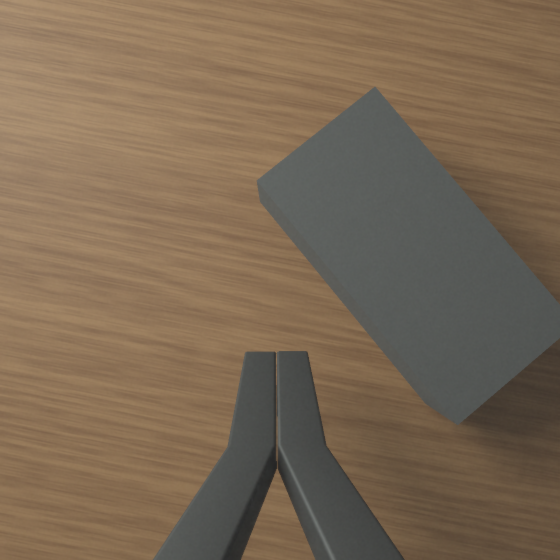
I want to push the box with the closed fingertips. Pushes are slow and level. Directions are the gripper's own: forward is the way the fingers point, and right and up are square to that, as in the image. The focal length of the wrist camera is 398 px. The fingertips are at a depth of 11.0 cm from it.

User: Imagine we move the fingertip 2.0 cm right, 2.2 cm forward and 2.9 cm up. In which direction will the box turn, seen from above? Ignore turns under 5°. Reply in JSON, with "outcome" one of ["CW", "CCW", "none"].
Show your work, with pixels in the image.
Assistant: The push goes from [276, 364] to [348, 233].
In the image, it goes mostly up.
The center of mass is at [402, 256]. Projected to the push's height, it's at [407, 254].
The push's line passes left of the center of mass.
Pushing up, left of the center of mass, turns it clockwise.
Answer: {"outcome": "CW"}
